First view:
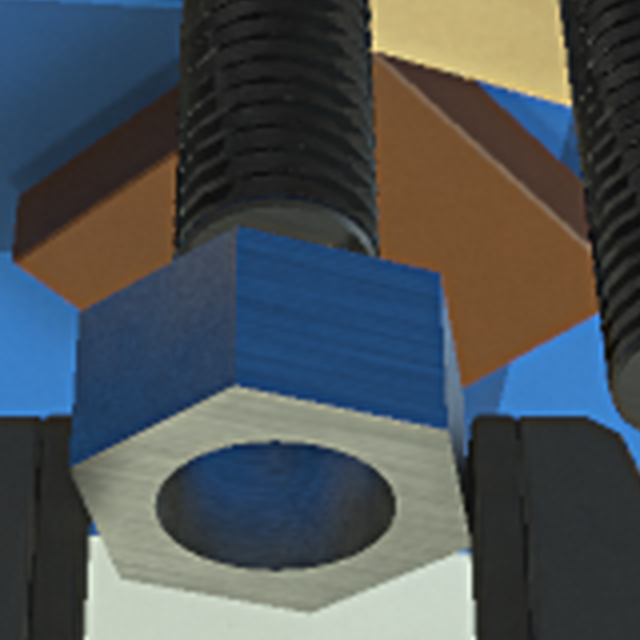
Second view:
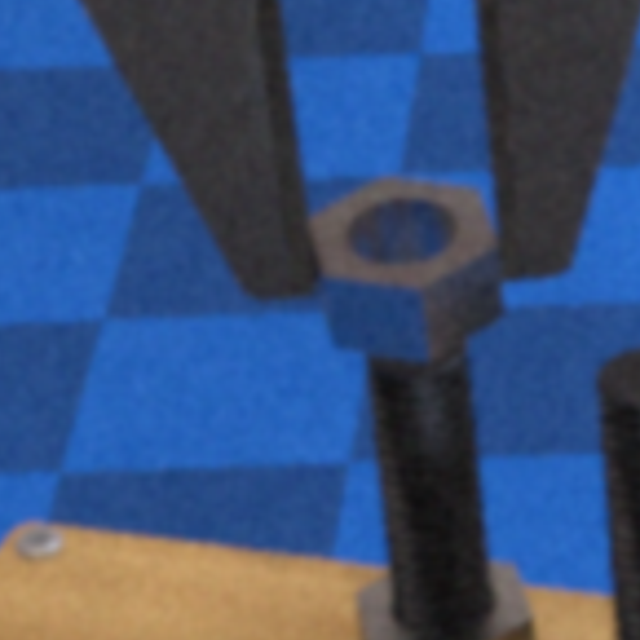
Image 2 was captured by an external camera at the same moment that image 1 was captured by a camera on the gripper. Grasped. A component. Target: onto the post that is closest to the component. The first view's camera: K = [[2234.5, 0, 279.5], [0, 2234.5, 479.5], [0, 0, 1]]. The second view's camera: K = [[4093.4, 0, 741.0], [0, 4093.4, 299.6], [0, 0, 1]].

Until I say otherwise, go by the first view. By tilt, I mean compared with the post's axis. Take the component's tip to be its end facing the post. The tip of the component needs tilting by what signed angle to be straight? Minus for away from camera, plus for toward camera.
-6°
